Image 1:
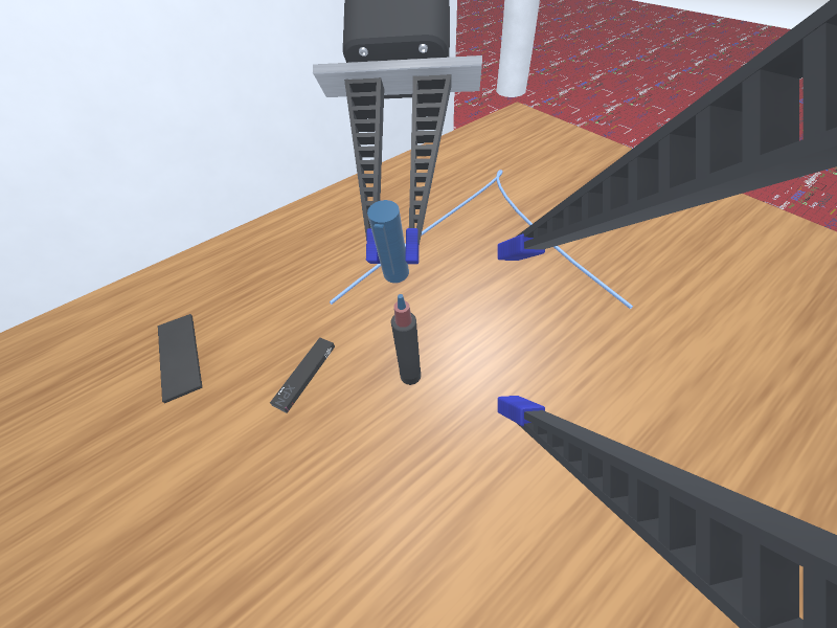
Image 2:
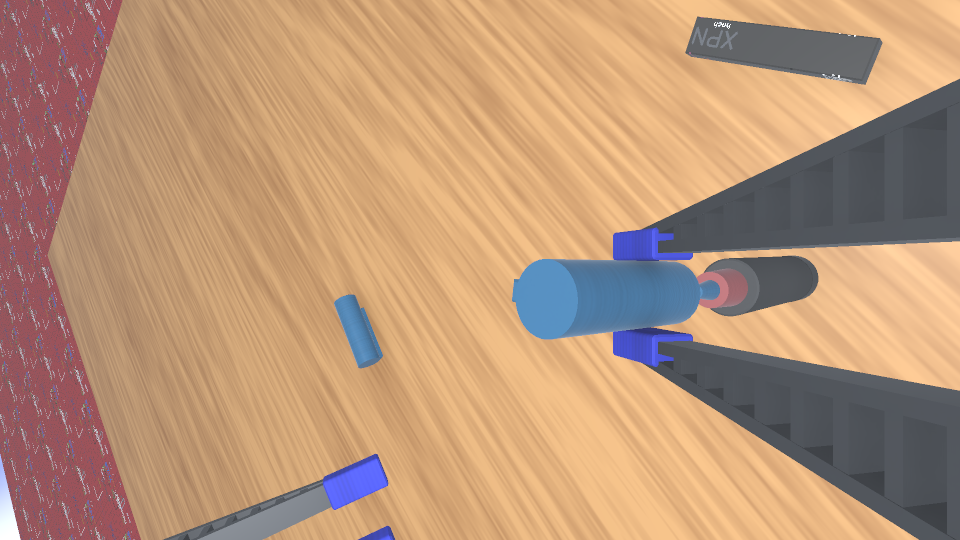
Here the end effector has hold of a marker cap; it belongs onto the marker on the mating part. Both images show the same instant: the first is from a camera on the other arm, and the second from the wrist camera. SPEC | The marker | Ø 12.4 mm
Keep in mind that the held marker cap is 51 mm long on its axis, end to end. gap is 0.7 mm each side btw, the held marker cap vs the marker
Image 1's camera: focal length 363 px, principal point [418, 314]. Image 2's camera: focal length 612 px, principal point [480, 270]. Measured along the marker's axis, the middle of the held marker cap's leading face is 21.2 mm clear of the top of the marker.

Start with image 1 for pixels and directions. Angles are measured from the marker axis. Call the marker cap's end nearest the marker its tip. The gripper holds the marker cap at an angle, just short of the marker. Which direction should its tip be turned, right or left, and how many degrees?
Left, 2.7 degrees
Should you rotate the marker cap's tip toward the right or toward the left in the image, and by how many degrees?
Toward the left, 2.7°
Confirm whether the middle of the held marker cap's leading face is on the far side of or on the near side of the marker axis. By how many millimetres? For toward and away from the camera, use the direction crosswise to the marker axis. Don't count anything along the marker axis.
1.4 mm to the far side
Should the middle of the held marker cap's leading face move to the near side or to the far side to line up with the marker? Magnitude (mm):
1.4 mm to the near side
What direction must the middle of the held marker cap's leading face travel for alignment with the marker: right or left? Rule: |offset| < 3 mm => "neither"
neither
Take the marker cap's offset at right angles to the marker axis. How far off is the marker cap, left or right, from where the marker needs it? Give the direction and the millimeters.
0.7 mm left
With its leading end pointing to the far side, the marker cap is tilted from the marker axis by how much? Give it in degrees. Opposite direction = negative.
5.5
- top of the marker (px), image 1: [400, 296]
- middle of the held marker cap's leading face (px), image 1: [396, 272]
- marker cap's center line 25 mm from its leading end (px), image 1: [390, 245]
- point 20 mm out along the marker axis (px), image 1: [397, 275]
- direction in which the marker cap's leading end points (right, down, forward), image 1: [0.08, 0.53, 0.85]
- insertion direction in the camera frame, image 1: [0.04, 0.61, 0.79]
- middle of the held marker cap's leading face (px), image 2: [670, 292]
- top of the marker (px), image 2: [696, 292]
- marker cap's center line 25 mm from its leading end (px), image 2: [617, 295]
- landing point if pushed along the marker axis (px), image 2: [700, 288]
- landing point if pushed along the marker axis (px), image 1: [399, 294]
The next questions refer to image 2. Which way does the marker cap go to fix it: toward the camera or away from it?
Away from the camera, 1.3 mm.
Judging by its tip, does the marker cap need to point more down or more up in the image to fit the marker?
up
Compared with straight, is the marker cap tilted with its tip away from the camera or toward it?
It's tilted with its tip toward the camera.
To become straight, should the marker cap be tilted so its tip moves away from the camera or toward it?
It should be tilted so its tip moves away from the camera.
